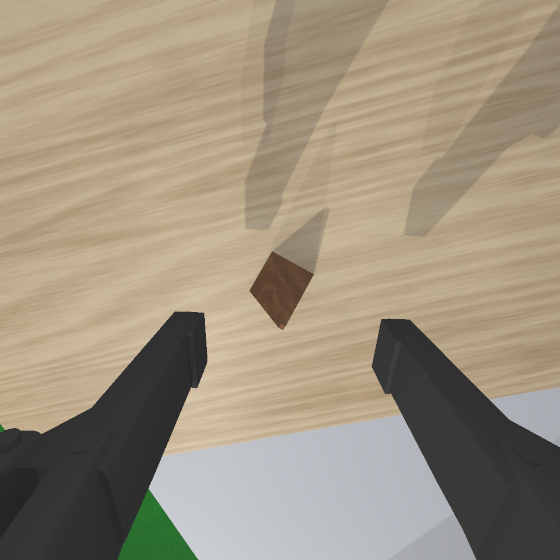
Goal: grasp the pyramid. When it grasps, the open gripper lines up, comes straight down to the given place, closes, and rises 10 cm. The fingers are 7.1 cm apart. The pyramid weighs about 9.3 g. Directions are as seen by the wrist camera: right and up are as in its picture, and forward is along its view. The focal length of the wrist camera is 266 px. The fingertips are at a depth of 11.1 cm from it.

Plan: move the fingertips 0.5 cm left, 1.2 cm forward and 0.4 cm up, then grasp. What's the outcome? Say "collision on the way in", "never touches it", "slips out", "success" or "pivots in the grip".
success

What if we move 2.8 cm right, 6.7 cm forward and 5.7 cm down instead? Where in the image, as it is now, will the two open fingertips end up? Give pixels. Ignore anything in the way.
(275, 400) and (381, 403)

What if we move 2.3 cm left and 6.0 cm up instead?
(150, 193) and (320, 201)

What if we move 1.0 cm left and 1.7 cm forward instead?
(194, 330) and (341, 335)

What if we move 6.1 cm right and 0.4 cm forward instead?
(349, 335) and (512, 341)
